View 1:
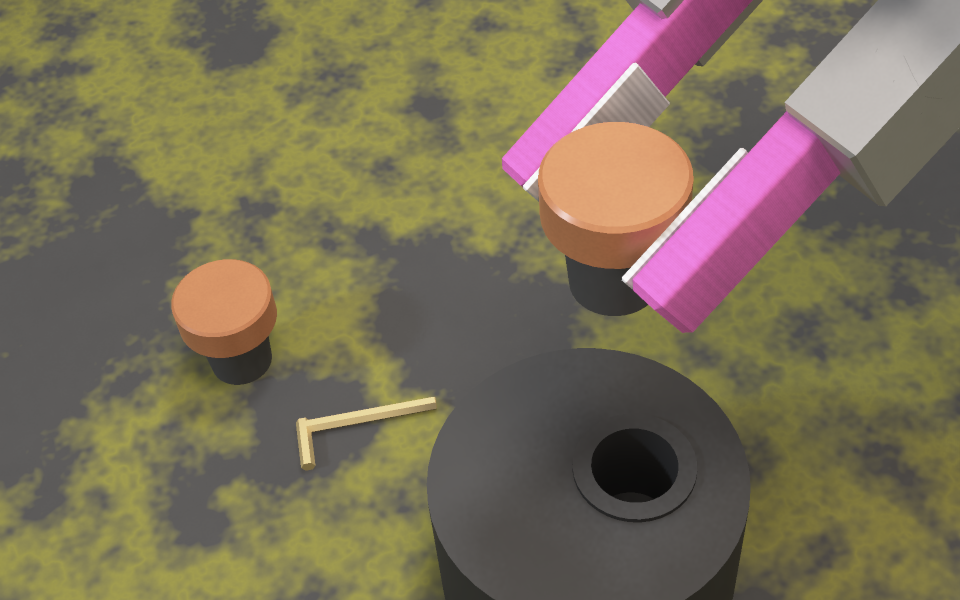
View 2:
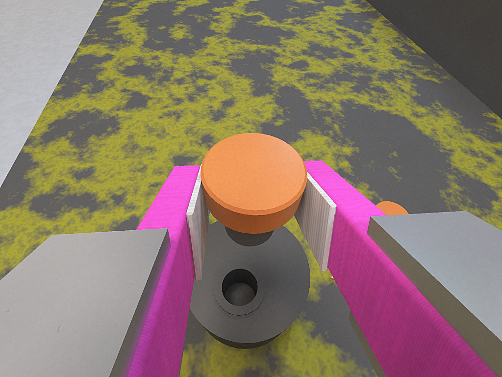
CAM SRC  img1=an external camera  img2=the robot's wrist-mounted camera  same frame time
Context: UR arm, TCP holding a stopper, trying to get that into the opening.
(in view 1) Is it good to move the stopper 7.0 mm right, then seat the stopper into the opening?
Yes. It's already straight, so go ahead.
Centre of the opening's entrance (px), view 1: x=634, y=464
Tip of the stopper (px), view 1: x=614, y=280
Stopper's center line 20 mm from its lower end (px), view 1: x=614, y=224
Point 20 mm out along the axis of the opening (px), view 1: x=636, y=425
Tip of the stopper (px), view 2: x=249, y=223
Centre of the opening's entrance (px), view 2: x=239, y=286
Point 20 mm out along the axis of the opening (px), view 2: x=239, y=277
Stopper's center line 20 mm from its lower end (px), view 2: x=251, y=197
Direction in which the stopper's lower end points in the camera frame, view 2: [-0.04, 0.59, 0.80]
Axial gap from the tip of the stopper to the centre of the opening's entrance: 81.6 mm
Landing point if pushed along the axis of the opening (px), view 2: x=246, y=278
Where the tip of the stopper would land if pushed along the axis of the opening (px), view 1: x=610, y=463
